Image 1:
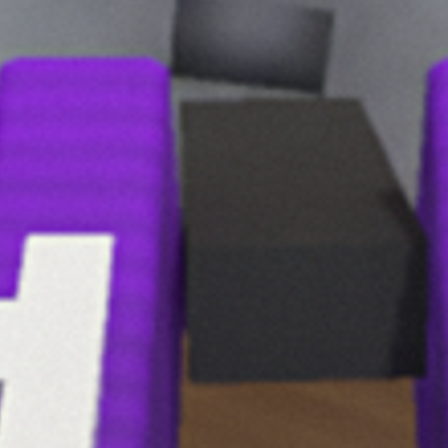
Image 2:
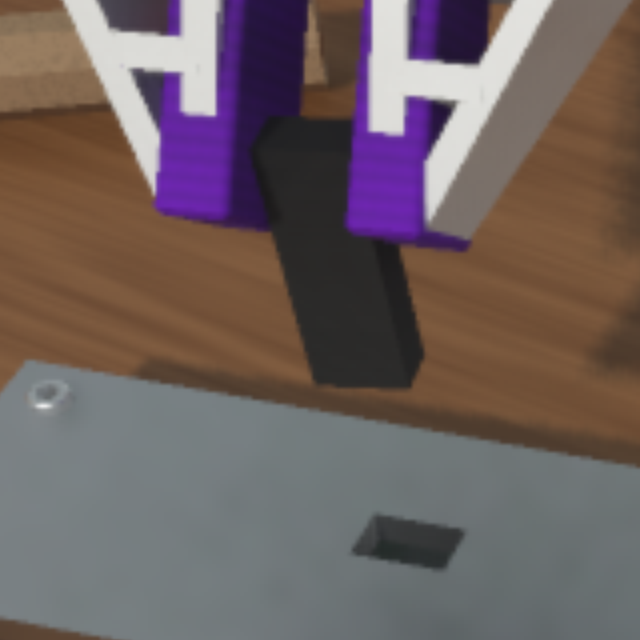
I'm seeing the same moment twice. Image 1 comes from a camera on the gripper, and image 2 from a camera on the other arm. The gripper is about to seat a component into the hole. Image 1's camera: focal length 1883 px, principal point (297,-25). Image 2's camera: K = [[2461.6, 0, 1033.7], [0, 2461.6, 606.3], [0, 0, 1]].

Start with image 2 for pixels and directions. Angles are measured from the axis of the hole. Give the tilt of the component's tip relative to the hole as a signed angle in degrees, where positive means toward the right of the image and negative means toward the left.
+3°
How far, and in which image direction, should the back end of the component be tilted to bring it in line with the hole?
3° to the right
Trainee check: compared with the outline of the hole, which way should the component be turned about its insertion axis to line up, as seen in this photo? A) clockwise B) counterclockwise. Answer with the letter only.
A
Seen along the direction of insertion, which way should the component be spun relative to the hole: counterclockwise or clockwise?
It should be spun clockwise.
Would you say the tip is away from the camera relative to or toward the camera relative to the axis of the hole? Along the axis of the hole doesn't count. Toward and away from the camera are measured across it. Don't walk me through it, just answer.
Away
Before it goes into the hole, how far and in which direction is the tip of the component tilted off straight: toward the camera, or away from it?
2° toward the camera
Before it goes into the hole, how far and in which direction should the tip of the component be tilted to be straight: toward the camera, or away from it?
2° away from the camera
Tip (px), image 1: (269,149)
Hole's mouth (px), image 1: (250,49)
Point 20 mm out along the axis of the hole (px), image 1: (246,122)
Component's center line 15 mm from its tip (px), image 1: (290,236)
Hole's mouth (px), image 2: (408,541)
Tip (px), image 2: (370,370)
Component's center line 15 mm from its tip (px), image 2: (334,232)
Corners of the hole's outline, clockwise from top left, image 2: (374,513), (467,530), (444,571), (349,553)
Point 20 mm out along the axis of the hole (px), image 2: (377,378)
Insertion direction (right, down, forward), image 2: [-0.04, 0.71, 0.70]
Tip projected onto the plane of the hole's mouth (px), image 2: (401,530)
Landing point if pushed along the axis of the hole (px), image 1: (269,73)
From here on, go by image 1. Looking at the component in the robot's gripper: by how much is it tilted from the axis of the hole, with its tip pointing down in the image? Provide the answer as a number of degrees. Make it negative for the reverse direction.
0
